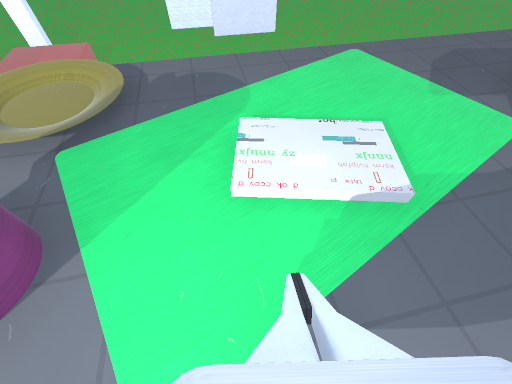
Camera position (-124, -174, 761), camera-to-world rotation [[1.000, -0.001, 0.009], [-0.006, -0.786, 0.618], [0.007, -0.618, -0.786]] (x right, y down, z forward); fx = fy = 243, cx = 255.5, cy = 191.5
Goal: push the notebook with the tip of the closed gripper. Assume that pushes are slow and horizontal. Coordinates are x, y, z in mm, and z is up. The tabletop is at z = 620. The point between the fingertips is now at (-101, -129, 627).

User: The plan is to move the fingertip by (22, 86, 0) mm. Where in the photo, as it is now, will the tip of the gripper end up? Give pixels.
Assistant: (311, 166)

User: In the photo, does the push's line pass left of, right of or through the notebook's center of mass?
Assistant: Through it

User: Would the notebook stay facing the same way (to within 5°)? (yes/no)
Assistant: yes

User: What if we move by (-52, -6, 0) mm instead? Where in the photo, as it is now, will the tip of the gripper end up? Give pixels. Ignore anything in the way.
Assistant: (198, 291)

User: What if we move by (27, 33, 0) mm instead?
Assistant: (331, 226)
